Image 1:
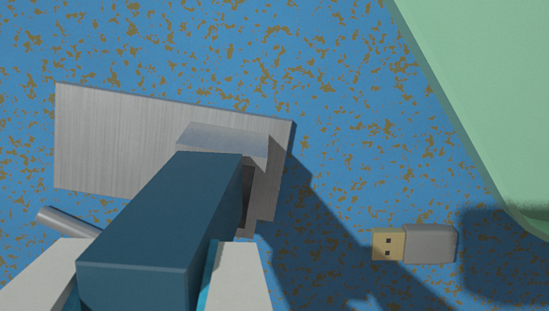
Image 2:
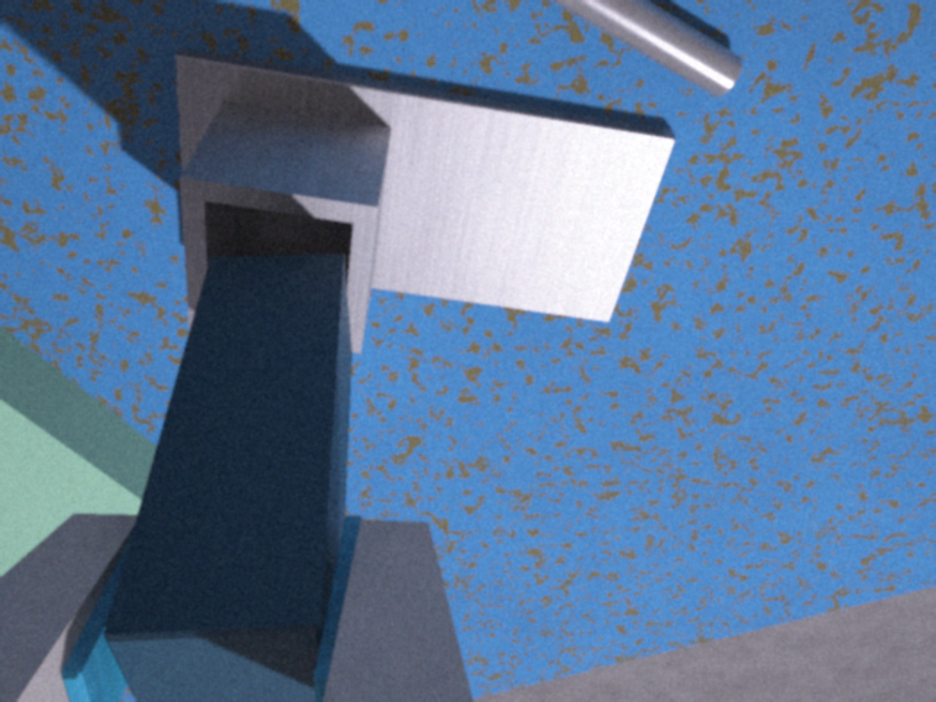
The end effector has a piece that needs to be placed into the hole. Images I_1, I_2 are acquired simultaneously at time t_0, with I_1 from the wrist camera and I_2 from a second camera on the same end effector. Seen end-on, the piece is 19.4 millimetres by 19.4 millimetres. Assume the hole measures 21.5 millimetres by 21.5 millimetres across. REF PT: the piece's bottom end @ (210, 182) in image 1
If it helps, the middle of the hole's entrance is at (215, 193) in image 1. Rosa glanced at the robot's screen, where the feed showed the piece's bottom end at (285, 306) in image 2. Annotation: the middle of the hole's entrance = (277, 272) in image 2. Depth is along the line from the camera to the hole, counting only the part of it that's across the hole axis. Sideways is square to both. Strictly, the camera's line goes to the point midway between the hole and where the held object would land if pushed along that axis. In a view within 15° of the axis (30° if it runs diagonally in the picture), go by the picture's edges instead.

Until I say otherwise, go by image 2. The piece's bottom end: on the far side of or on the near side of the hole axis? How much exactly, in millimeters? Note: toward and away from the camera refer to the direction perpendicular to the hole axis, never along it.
4.0 mm to the far side
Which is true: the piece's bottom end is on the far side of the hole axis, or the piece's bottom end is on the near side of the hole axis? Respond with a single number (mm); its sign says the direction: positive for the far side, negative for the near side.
4.0
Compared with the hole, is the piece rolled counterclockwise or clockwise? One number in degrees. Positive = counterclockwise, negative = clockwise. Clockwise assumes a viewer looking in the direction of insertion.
8
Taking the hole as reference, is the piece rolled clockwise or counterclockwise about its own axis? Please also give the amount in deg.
8° counterclockwise
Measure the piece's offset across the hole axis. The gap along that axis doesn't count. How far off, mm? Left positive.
-2.6 mm
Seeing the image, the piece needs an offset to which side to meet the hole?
The left
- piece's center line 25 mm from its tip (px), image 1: (189, 219)
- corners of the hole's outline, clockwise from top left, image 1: (184, 155), (255, 166), (244, 228), (177, 218)
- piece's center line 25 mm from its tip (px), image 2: (268, 421)
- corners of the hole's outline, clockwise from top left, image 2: (204, 200), (353, 223), (342, 335), (208, 317)
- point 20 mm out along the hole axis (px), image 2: (250, 357)
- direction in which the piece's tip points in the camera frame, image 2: [-0.07, -0.65, 0.75]
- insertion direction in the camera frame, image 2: [0.01, -0.65, 0.76]
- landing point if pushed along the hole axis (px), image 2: (288, 297)
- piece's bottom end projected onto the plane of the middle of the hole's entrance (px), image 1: (211, 179)
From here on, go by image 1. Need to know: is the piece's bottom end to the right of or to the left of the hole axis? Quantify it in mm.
2.4 mm left
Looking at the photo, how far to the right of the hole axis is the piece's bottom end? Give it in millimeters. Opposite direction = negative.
-2.4
